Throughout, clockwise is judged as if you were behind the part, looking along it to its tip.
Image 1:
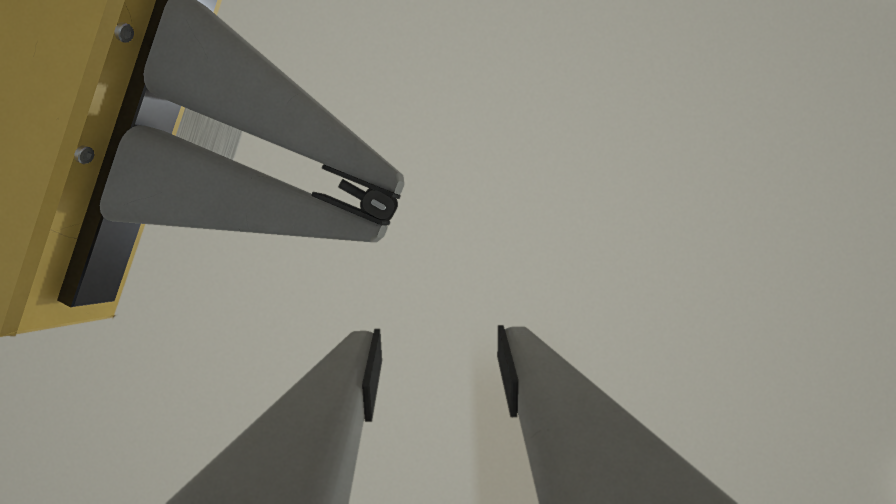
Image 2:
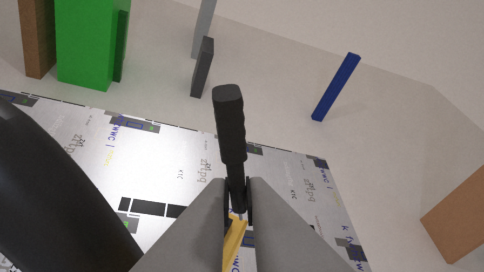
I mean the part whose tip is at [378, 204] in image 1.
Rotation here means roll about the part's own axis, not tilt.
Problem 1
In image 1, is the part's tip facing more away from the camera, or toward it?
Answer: toward

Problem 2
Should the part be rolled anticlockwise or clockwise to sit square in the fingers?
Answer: clockwise
